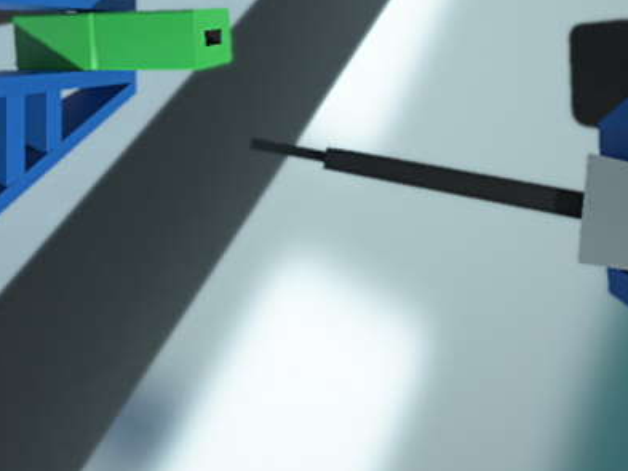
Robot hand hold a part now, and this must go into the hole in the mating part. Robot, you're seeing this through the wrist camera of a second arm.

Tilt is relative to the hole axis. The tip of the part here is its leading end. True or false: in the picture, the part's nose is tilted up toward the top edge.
True

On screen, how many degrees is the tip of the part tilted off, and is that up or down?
6.8°, up

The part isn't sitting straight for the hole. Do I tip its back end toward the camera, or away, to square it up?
Away

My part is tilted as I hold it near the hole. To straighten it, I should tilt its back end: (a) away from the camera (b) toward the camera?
a

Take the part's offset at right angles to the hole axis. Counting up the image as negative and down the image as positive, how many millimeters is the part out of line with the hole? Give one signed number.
+12.7 mm

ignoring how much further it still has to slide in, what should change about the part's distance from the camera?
make it closer

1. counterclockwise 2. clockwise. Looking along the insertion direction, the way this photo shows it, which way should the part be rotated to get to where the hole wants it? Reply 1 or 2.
1
